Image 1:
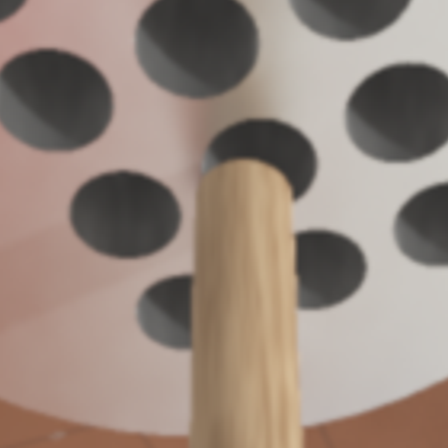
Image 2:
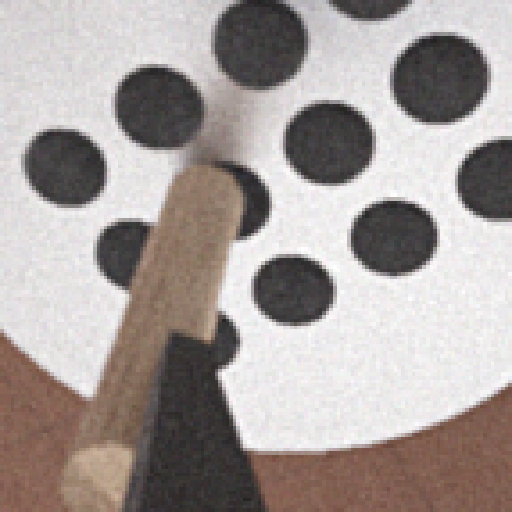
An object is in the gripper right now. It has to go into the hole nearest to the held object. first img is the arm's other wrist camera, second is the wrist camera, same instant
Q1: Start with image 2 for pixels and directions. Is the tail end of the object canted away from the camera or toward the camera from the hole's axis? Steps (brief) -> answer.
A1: If it were straight, the object would be seen about 28° from end-on
It's seen about 26° from end-on
Its tail end leans 28 - 26 = 2° toward the camera, so its tip points away from the camera
=> toward
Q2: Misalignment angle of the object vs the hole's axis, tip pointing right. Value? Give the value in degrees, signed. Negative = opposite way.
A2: -1
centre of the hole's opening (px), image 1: (260, 166)
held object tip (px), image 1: (243, 200)
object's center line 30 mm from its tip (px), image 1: (245, 383)
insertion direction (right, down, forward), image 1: [-0.03, -0.81, 0.58]
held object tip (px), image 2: (203, 200)
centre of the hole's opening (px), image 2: (227, 203)
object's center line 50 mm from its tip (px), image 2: (148, 388)
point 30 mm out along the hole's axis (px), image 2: (198, 307)
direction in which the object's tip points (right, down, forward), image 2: [0.16, -0.51, 0.84]
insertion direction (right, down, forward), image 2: [0.18, -0.54, 0.82]
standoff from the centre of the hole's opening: 2.4 mm
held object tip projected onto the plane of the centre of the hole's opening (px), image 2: (205, 193)
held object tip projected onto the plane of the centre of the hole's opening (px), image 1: (242, 187)
